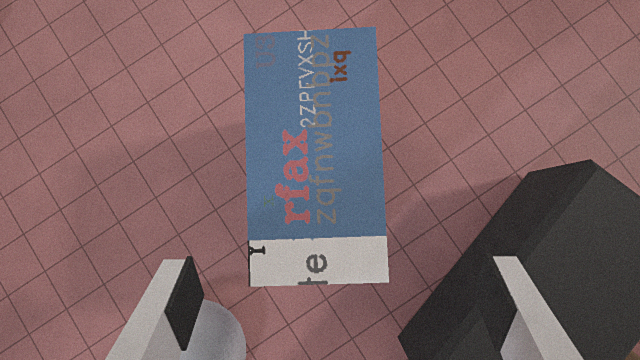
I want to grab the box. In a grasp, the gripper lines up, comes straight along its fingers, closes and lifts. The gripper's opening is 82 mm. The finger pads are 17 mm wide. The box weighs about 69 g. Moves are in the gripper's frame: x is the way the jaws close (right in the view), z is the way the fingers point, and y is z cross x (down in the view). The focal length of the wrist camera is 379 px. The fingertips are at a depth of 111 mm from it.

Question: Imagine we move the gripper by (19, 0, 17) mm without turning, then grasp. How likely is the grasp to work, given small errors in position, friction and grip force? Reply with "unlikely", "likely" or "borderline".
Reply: unlikely

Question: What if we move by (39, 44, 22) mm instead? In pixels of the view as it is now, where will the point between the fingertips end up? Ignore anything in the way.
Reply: (434, 306)

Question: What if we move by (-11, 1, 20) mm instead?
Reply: (303, 232)
